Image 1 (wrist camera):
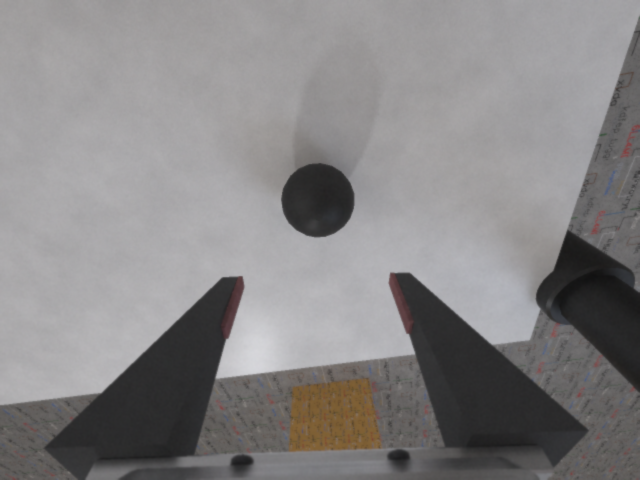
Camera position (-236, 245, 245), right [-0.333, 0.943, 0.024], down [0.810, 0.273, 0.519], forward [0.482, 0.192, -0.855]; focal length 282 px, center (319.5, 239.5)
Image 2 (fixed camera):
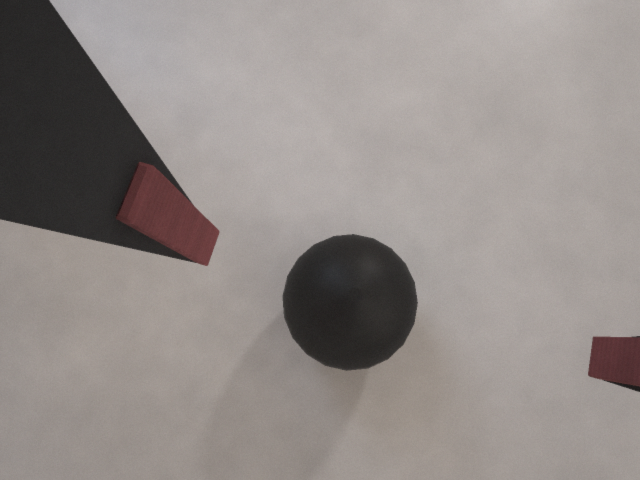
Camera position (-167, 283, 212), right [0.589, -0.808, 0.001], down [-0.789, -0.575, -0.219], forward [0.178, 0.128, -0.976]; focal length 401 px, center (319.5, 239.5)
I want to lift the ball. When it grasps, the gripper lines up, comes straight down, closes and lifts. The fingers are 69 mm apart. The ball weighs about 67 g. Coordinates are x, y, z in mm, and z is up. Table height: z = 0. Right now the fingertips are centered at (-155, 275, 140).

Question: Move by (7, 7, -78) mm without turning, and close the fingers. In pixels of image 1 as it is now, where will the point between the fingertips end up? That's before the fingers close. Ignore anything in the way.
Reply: (321, 221)

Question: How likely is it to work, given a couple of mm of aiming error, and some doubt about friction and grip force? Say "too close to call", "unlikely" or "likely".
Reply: unlikely
